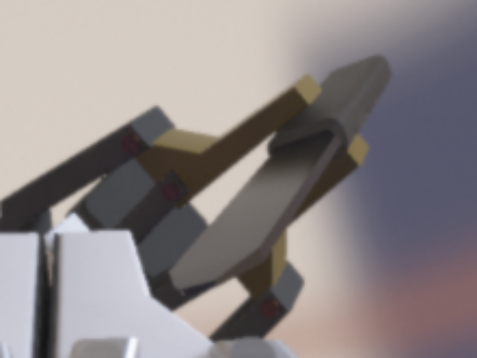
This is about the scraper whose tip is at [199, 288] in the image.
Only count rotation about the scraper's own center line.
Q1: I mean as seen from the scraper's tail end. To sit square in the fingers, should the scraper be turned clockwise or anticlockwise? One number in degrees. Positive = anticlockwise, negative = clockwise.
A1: -19
